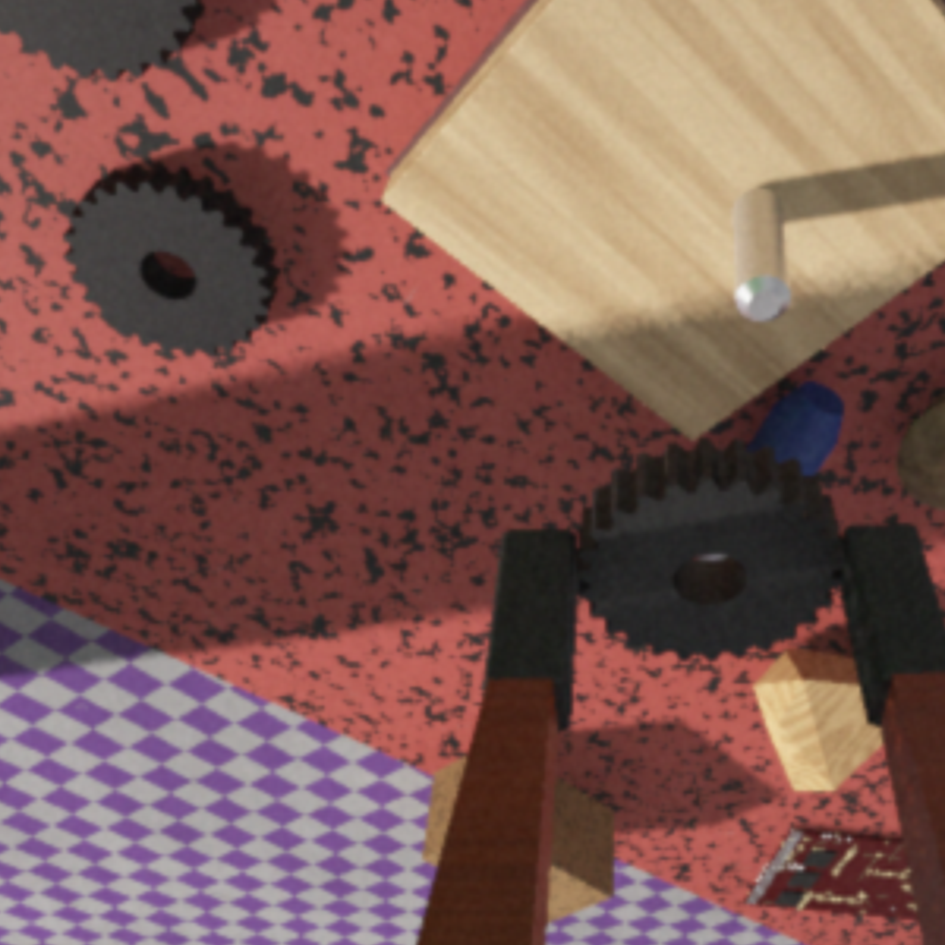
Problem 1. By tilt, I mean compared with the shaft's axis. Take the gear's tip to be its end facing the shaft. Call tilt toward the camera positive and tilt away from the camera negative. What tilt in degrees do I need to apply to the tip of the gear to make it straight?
+2°
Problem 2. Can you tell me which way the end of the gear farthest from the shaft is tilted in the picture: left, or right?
Right
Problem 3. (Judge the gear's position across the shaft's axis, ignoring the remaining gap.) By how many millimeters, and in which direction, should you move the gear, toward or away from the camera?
11.8 mm toward the camera
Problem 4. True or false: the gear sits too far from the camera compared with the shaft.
True
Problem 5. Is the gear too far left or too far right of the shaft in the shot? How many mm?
Left, 8.7 mm
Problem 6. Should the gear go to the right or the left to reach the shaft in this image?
The right
